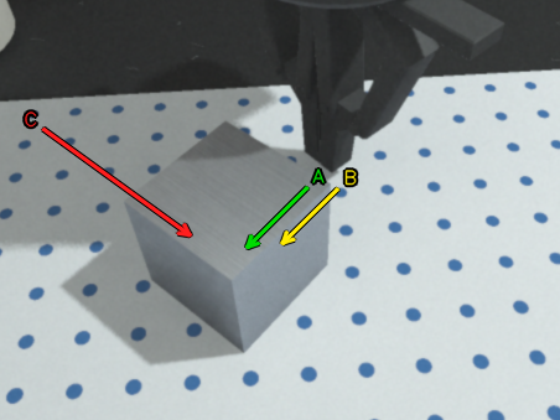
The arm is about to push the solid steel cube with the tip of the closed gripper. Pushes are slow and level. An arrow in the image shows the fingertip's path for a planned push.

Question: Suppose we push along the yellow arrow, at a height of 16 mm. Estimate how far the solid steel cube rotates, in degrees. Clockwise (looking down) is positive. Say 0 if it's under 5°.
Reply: 9
